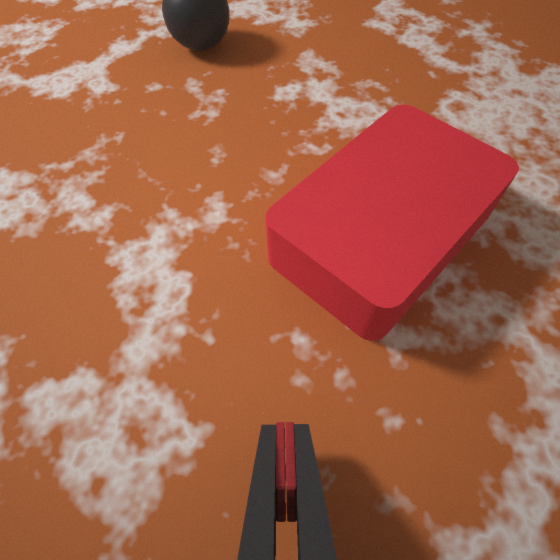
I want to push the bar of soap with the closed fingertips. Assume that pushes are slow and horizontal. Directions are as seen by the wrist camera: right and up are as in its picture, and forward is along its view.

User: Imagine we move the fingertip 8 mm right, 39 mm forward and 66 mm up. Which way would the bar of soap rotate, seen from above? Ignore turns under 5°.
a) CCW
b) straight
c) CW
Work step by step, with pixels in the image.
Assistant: The push goes from [285, 436] to [306, 220].
In the image, it goes mostly up.
The center of mass is at [389, 212]. Projected to the push's height, it's at [387, 219].
The push's line passes left of the center of mass.
Pushing up, left of the center of mass, turns it clockwise.
Answer: c
